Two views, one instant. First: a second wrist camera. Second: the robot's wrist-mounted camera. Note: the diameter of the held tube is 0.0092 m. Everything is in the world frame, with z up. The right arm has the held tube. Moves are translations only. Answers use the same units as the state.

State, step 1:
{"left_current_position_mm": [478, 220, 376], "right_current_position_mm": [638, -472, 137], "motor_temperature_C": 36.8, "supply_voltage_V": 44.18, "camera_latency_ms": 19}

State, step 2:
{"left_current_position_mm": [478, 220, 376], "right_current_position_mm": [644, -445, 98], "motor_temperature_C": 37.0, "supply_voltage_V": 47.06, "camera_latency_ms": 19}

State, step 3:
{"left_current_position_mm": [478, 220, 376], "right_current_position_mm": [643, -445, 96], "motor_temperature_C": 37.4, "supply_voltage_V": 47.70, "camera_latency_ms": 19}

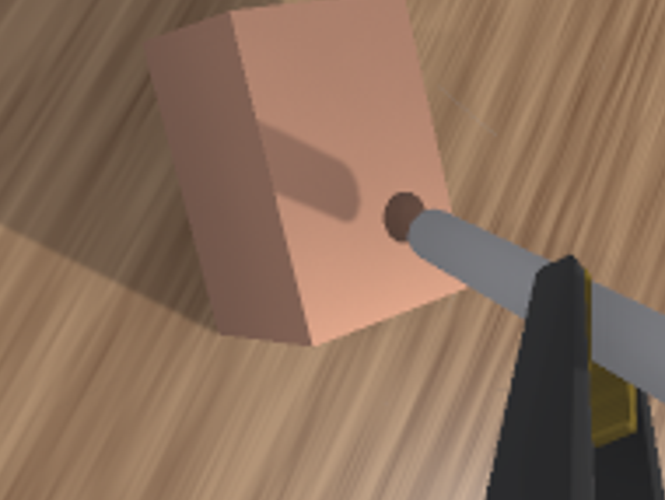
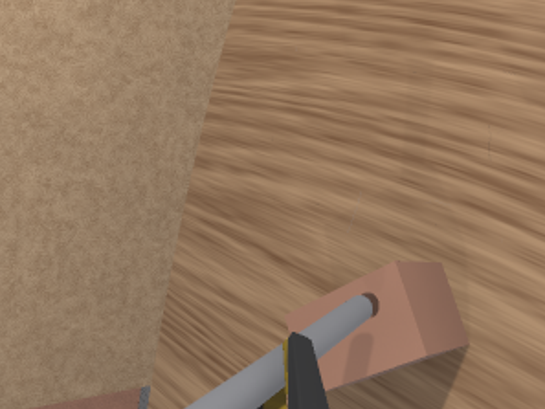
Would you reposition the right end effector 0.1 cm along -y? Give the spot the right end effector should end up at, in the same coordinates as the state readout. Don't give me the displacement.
[643, -446, 96]
